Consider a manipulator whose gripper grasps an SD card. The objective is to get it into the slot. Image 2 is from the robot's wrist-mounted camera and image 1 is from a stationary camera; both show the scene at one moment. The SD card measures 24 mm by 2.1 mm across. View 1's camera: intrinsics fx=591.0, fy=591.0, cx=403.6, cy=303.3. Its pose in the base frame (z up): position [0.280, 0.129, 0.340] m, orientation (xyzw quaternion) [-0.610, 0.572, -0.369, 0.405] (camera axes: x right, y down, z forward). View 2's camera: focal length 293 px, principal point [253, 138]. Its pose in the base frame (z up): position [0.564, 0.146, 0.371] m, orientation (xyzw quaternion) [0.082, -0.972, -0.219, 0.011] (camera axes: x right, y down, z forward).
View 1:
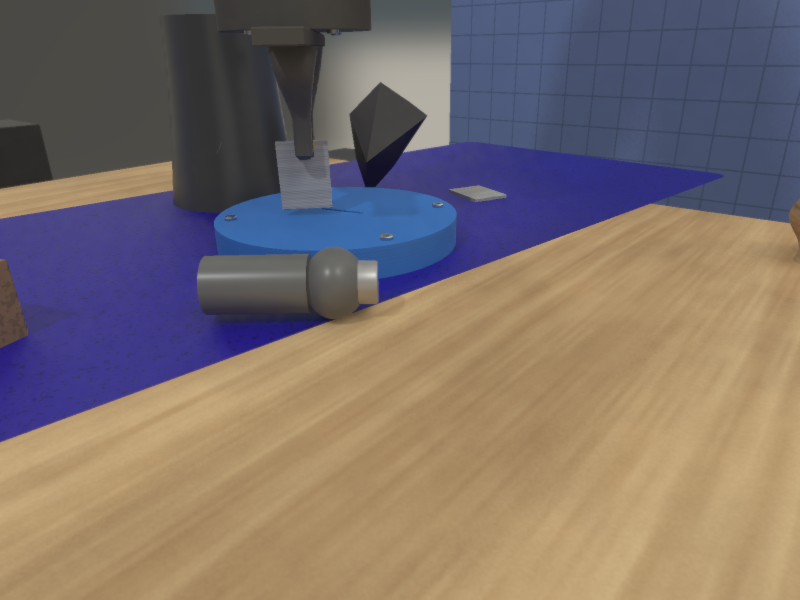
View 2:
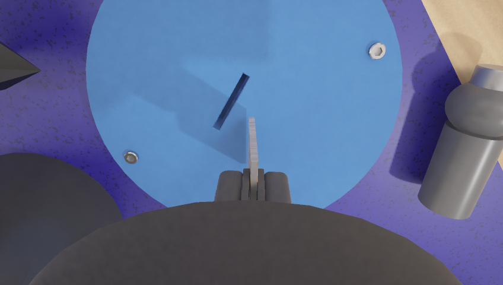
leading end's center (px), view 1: [307, 208]
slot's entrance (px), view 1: [341, 210]
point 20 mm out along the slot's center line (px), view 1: [339, 170]
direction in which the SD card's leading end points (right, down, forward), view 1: [0.02, 0.90, 0.44]
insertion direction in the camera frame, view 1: [0.01, 0.92, 0.40]
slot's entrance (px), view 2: [230, 103]
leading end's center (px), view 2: [251, 145]
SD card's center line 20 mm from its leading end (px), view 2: [252, 174]
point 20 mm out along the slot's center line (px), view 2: [225, 123]
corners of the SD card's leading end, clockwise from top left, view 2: [248, 117], [254, 117], [253, 171], [247, 171]
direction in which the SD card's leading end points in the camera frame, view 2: [-0.03, -0.44, 0.90]
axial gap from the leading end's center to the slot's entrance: 4 mm
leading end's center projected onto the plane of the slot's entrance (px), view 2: [251, 141]
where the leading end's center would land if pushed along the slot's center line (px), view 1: [308, 215]
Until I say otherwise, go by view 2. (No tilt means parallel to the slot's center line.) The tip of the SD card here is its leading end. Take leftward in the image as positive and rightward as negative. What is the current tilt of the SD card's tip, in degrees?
3°
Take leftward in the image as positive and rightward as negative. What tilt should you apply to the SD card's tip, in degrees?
-3°
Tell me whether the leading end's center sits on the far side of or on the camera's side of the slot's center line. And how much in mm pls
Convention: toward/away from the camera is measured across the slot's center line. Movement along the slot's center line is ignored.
15 mm to the far side
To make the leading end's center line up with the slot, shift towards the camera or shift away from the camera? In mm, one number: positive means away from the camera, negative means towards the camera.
-15
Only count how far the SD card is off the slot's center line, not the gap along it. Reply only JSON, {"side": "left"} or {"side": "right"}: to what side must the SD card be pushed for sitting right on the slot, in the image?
{"side": "left"}
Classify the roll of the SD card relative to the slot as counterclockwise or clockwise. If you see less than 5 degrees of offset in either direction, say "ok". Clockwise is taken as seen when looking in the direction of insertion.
counterclockwise
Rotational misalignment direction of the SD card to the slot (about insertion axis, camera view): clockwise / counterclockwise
counterclockwise
